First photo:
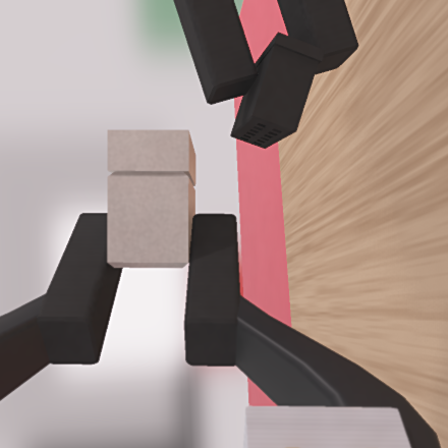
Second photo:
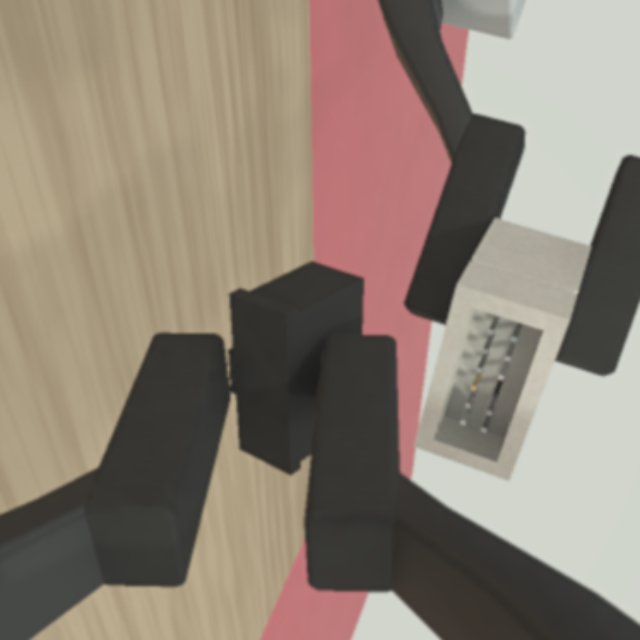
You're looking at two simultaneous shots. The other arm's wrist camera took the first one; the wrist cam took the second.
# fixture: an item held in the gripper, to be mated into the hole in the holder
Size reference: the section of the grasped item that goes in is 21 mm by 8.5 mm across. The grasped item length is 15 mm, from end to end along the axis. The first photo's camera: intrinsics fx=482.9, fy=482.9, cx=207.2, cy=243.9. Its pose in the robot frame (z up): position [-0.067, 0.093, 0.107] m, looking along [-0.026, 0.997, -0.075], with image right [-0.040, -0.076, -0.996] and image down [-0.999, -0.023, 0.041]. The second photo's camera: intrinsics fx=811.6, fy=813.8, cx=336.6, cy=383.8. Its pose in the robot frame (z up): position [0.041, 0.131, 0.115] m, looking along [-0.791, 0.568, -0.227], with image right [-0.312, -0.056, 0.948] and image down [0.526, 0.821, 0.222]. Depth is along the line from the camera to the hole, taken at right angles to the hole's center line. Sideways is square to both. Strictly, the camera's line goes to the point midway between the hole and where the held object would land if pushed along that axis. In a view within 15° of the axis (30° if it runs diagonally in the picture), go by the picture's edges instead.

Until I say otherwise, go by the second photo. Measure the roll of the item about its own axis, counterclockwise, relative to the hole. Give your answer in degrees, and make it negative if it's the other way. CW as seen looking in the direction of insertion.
9
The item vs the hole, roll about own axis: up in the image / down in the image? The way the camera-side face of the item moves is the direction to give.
up
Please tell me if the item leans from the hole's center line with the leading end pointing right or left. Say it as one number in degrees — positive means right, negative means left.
17
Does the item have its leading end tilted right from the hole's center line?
yes
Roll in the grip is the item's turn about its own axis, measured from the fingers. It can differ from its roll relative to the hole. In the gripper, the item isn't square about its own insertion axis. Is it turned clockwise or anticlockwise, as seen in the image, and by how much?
clockwise, 2°
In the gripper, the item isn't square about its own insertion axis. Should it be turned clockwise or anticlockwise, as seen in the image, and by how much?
anticlockwise, 2°
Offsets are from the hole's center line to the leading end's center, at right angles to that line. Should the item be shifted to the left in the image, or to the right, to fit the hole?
It should be shifted to the right.
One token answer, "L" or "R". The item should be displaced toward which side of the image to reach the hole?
R
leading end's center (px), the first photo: (259, 135)
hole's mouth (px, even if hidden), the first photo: (157, 144)
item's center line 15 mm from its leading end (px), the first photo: (282, 62)
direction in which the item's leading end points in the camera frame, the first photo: [-0.30, 0.95, 0.01]
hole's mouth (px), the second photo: (484, 388)
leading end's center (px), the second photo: (338, 341)
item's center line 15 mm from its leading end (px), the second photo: (261, 387)
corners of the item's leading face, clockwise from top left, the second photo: (313, 259), (366, 277), (361, 417), (314, 396)
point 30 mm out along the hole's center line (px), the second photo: (421, 542)
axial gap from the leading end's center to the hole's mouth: 1.7 mm
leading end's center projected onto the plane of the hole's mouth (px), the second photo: (342, 335)
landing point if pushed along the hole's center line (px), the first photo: (259, 143)
